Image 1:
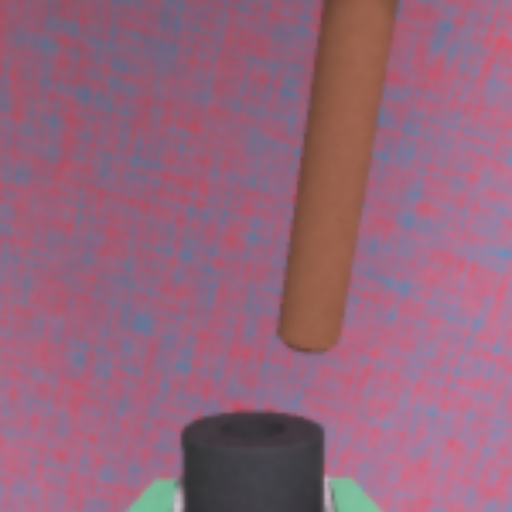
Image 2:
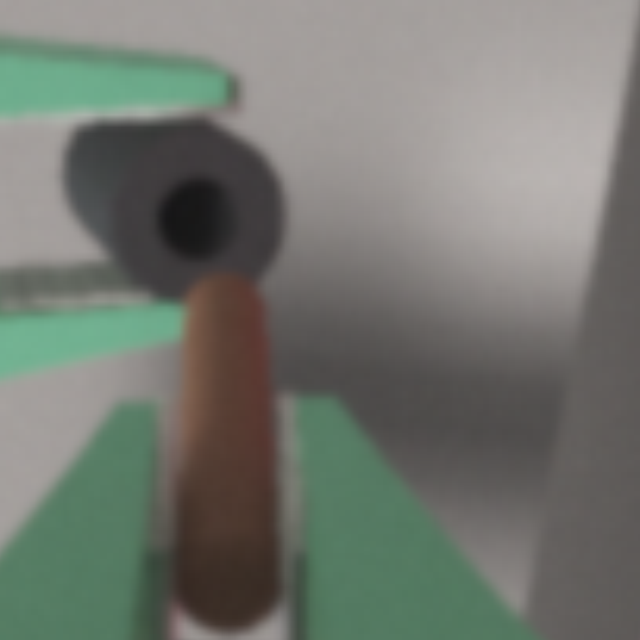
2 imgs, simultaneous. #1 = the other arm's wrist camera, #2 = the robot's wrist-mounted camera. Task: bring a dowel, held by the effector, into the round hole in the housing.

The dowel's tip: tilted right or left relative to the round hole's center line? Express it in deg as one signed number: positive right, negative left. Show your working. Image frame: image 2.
Tip at [225, 308]
50 mm back along its center line: [228, 579]
If it were straight, that would be at [401, 476]
The difference has a component of 165.6 px left
At about 15.81 px/mm, that's 165.6 / 15.81 = 10.5 mm
Its tail end leans asin(10.5 / 50) = 12° that way, so its tip points right
Answer: 12
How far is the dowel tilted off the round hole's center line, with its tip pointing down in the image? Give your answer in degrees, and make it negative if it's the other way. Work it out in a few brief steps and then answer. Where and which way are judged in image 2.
Tip at [225, 308]
50 mm back along its center line: [228, 579]
If it were straight, that would be at [401, 476]
The difference has a component of 99.0 px down in the image
At about 15.33 px/mm, that's 99.0 / 15.33 = 6.5 mm
Its tail end leans asin(6.5 / 50) = 7° that way, so its tip points up in the image
Answer: -7
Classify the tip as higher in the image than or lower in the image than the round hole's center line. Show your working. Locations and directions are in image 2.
Tip at [225, 308], round hole at [198, 219]
Gap along the axis ≈ 9.4 mm
Pushed straight in, it lands at [202, 286]
Its miss has a component of 66.7 px down in the image
Scale that way ≈ 11.34 px/mm
Offset = 66.7 / 11.34 = 5.9 mm
Answer: Lower
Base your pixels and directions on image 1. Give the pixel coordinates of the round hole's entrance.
[253, 428]
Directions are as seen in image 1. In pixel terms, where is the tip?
[306, 344]
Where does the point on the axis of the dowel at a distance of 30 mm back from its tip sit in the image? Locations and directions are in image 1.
[353, 47]
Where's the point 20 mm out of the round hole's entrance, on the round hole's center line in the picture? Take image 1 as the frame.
[251, 243]
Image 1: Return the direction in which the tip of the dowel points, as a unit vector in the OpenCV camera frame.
[-0.12, 0.82, 0.56]
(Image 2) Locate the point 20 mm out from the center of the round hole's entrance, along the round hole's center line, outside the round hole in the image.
[250, 262]
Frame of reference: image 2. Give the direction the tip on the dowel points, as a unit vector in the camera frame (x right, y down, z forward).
[0.00, -0.45, 0.90]
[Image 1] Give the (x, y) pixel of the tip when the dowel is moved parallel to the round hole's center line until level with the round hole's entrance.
[305, 427]
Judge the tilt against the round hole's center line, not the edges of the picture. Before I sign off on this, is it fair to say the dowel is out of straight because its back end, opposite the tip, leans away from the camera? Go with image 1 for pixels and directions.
No
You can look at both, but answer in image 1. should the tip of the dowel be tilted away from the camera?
no
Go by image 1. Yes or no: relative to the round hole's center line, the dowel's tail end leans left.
No
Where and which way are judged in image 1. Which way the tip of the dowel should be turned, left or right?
It should be turned to the right.
